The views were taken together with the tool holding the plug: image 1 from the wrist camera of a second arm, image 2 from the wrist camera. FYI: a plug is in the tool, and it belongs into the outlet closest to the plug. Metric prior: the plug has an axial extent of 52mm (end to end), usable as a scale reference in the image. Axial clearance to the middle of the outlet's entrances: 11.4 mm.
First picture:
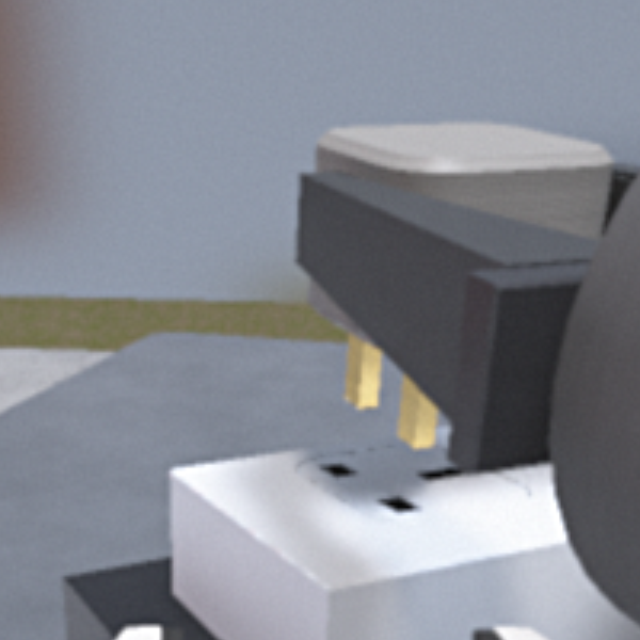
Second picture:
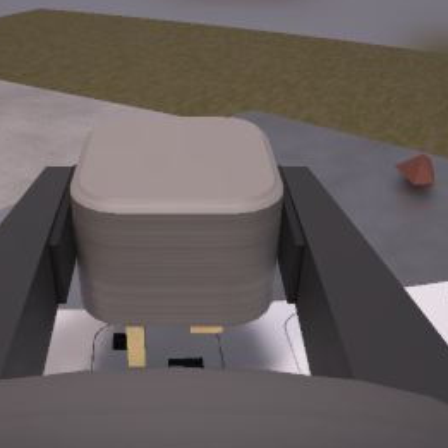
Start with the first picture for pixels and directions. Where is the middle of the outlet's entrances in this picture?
(409, 479)

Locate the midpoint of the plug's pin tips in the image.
(430, 417)

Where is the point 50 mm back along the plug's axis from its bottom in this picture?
(459, 148)

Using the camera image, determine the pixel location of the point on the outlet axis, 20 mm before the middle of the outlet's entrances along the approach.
(415, 379)

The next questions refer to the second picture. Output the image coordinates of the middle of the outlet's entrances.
(157, 366)

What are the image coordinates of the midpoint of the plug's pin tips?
(176, 329)

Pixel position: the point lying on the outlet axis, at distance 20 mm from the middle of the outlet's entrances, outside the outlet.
(156, 308)

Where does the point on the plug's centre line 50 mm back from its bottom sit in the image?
(176, 159)

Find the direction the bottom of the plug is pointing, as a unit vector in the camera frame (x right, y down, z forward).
[0.00, 0.93, 0.36]

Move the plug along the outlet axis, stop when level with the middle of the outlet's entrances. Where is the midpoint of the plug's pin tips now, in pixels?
(176, 361)

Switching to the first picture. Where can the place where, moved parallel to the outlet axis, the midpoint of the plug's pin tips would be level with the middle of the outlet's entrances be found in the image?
(426, 473)

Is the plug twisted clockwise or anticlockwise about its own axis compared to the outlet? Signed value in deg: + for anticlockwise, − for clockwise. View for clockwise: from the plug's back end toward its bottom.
-4.0

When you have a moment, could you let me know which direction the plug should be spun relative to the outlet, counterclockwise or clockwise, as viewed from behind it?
Counterclockwise

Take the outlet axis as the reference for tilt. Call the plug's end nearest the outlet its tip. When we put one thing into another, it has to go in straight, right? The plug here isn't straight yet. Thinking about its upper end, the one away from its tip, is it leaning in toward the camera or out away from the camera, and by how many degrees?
In toward the camera, 3.7 degrees.

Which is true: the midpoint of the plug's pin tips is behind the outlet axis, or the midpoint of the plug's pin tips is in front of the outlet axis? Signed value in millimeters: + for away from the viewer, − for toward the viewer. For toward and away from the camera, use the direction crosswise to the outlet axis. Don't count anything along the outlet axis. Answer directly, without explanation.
4

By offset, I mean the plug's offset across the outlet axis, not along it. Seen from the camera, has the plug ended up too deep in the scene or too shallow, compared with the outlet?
Too deep

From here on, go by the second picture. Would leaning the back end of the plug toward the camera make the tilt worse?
Yes

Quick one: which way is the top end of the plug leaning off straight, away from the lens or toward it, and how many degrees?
Toward the lens, 4.4°
